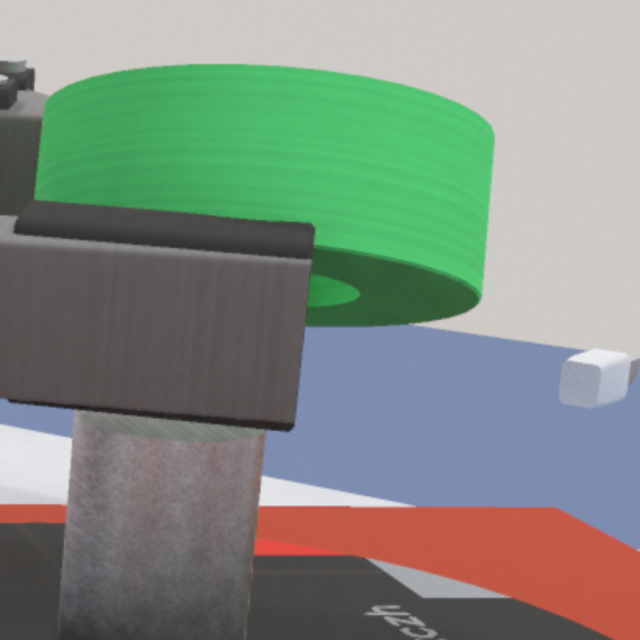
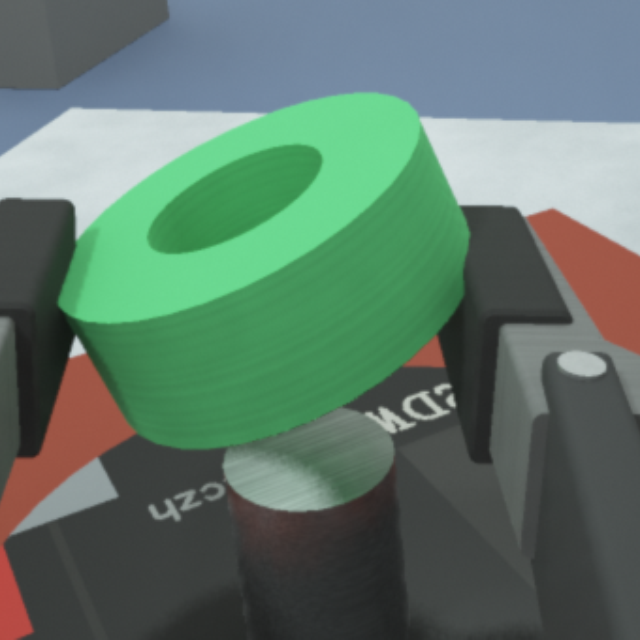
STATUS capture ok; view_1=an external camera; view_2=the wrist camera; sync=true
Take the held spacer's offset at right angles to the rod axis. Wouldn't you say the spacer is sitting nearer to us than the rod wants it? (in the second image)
No
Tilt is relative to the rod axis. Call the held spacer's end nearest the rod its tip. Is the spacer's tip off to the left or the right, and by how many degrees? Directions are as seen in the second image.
The right, 18.8°
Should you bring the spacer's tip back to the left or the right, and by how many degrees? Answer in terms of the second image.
The left, 18.8°
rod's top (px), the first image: (169, 419)
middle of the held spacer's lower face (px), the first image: (248, 286)
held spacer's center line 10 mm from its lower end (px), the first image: (257, 198)
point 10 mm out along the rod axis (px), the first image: (177, 332)
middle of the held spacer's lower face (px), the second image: (294, 313)
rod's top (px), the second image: (308, 454)
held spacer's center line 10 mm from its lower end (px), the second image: (261, 249)
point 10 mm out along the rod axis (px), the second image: (300, 385)
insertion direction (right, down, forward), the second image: [0.11, 0.95, 0.30]
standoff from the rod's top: 15.9 mm
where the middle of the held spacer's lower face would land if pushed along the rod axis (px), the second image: (307, 421)
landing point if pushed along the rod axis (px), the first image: (235, 426)
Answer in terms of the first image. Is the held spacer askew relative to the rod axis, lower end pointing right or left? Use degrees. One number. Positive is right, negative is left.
-0.3
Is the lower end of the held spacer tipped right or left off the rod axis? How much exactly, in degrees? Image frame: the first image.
0.3° left
